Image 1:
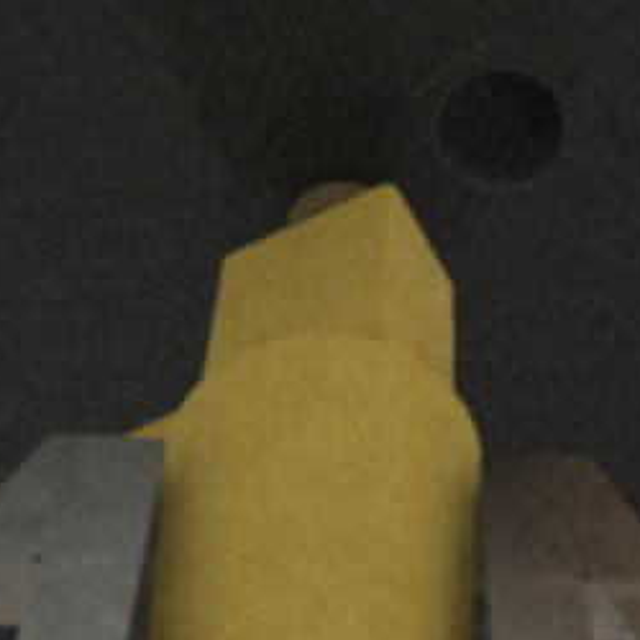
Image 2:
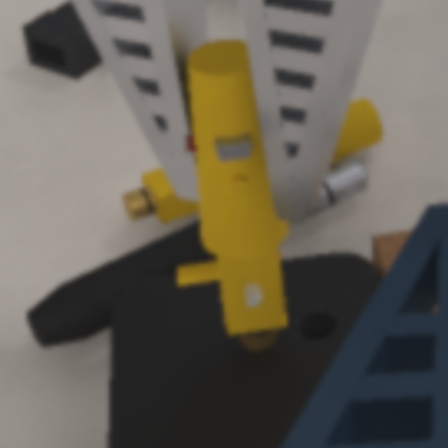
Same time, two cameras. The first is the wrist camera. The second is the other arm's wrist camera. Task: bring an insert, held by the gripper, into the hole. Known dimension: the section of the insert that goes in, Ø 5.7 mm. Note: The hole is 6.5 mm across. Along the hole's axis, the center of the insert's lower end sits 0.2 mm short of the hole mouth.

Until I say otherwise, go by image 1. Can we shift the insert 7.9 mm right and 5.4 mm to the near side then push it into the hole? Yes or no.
Yes. It's already straight, so go ahead.
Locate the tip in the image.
(342, 230)
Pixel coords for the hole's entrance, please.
(500, 130)
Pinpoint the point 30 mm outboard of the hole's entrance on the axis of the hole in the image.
(525, 465)
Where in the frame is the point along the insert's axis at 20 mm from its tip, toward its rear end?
(325, 448)
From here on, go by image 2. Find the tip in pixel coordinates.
(259, 338)
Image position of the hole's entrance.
(317, 325)
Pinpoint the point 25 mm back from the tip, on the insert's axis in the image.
(243, 214)
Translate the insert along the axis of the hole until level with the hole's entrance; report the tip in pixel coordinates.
(259, 339)
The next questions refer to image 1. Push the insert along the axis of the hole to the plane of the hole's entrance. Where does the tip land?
(342, 228)
